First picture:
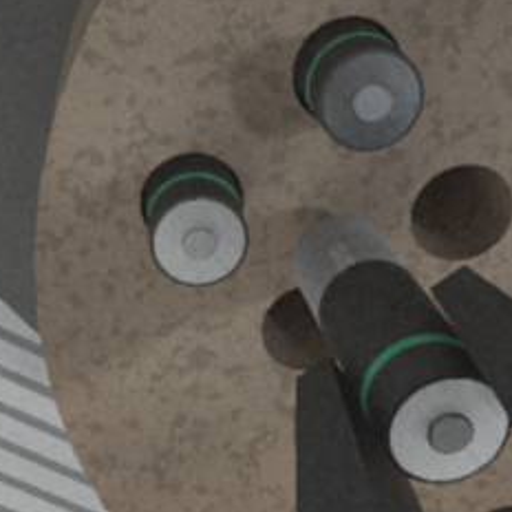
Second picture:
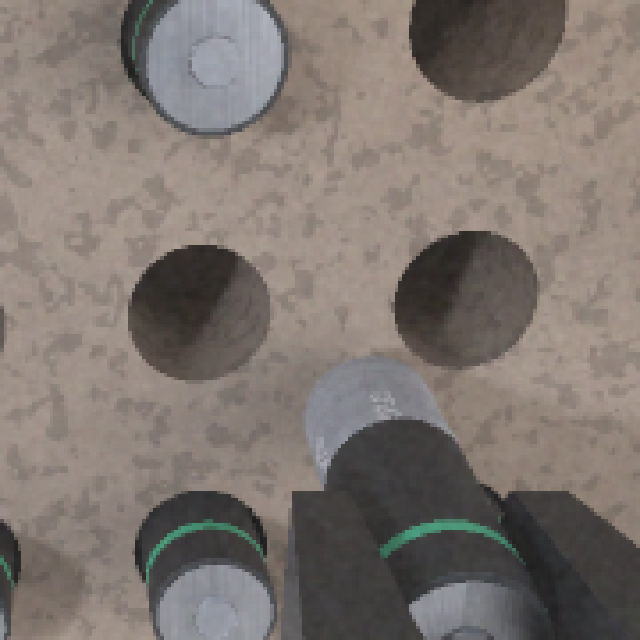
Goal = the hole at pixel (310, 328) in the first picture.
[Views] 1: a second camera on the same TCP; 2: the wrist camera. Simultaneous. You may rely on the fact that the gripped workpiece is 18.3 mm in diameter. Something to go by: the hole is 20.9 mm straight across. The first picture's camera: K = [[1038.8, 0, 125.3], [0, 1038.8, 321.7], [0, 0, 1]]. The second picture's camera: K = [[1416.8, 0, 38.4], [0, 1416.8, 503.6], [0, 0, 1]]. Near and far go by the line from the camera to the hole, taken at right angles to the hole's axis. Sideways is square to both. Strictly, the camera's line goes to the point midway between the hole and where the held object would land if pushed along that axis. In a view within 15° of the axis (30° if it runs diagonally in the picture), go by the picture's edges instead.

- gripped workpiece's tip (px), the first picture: (337, 257)
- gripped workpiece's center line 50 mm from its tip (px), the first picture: (415, 379)
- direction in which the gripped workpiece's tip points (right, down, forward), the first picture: [-0.05, -0.43, 0.90]
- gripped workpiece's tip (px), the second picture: (367, 415)
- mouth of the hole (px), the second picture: (465, 301)
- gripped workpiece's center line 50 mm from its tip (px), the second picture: (436, 582)
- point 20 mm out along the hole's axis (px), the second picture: (506, 346)
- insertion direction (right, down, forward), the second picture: [0.00, -0.43, 0.90]
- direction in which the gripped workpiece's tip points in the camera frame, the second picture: [0.05, -0.43, 0.90]
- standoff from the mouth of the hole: 8.9 mm
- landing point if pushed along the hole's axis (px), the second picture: (355, 393)
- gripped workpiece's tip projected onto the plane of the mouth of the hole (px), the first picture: (329, 240)
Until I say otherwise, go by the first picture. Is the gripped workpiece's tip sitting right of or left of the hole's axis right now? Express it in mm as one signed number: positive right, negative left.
10.6
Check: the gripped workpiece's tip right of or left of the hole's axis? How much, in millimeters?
right, 10.6 mm
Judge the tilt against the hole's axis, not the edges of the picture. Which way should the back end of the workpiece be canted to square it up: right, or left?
It should be canted left.
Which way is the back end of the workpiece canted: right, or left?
It's canted right.
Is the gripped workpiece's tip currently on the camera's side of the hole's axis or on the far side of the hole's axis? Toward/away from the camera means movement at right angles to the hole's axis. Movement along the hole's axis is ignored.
camera's side
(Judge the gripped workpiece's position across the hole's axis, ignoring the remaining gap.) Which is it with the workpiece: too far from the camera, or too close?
Too close to the camera, 17.5 mm.
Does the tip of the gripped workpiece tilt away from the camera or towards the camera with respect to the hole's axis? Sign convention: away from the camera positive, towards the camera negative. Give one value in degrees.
1
